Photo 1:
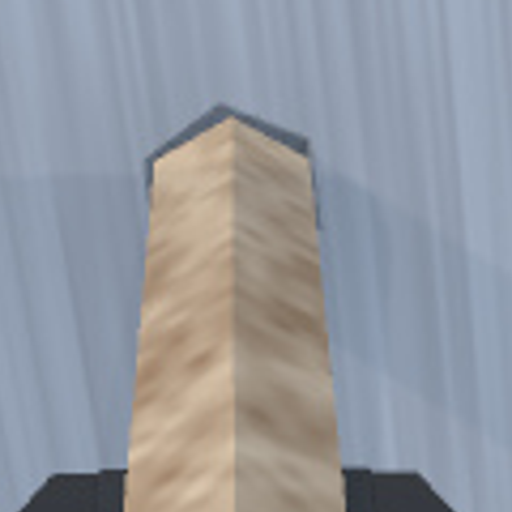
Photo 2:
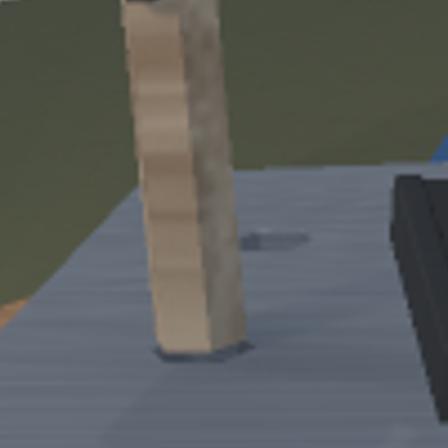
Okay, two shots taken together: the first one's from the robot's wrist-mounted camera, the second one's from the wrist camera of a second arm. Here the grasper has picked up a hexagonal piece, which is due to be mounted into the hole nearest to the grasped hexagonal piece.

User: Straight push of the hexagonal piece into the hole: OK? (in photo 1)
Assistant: No. Turn the hexagonal piece 7° counterclockwise, as seen from its rear end. Then guide it straight in.
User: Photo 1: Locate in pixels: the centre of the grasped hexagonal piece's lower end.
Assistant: [232, 202]
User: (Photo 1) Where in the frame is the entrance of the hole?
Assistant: [232, 196]
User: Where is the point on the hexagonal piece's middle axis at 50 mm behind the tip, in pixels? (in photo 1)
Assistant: [234, 477]
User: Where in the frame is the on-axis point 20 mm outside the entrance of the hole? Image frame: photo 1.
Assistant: [233, 286]
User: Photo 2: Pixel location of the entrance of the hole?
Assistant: [202, 347]
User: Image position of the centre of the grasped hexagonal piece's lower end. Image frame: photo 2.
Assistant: [201, 337]
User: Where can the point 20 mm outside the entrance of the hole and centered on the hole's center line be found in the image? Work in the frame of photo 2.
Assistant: [190, 221]
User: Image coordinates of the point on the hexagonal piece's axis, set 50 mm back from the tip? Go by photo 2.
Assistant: [170, 13]
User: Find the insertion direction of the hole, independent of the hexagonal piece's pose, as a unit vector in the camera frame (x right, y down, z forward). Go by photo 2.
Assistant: [0.11, 0.97, 0.23]
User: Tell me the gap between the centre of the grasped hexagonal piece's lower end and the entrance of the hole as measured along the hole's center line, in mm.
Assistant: 1.6 mm
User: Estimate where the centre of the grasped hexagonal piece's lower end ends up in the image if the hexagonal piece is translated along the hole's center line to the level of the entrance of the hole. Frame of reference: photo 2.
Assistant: [202, 348]
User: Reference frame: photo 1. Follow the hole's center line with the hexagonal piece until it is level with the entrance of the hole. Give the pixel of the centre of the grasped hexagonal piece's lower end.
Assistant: [232, 195]
